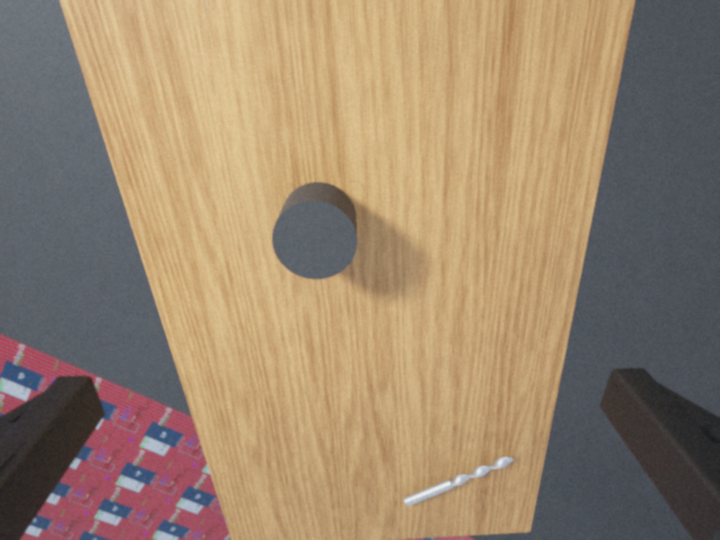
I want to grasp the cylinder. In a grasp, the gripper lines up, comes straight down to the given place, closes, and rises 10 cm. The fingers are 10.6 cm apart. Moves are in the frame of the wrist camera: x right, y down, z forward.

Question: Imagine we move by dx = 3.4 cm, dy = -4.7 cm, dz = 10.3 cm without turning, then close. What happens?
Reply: A finger hits the cylinder on the way in.

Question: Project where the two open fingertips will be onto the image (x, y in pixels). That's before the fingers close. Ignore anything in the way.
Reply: (314, 224) and (548, 222)

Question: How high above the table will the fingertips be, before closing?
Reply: 0.8 cm

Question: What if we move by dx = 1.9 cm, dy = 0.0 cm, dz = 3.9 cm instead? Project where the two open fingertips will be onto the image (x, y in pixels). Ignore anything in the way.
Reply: (242, 357) and (593, 352)

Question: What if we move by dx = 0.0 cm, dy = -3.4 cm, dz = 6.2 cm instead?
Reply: (206, 246) and (505, 243)

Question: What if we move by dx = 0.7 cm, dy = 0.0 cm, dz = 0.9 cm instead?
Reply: (153, 384) and (612, 377)
